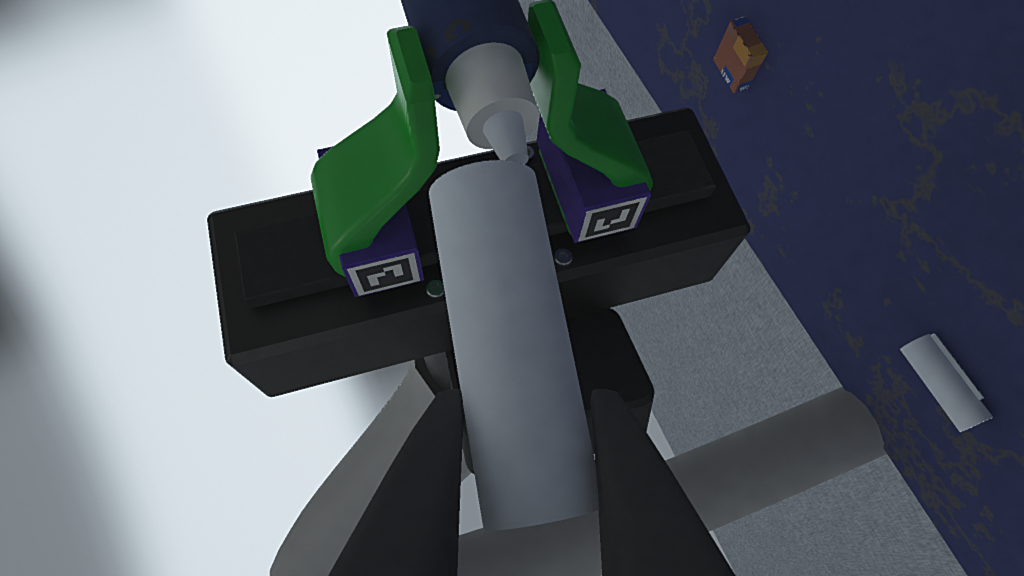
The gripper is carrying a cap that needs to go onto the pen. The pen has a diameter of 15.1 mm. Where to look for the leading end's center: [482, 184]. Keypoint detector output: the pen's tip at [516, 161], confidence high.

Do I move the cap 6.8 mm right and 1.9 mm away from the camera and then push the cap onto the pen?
No. Tilt the cap's tail end 7° right and 9° toward the camera, pivoting on its leading end. Then make that move, and push it straight on.
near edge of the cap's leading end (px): [471, 162]
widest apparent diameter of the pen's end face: 26 px
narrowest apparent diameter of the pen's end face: 14 px
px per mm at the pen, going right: 5.7
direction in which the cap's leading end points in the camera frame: [-0.18, -0.95, 0.25]
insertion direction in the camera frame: [-0.28, -0.87, 0.40]
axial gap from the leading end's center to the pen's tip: 3.5 mm
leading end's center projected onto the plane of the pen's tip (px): [477, 168]
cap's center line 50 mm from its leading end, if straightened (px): [577, 472]
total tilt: 11°
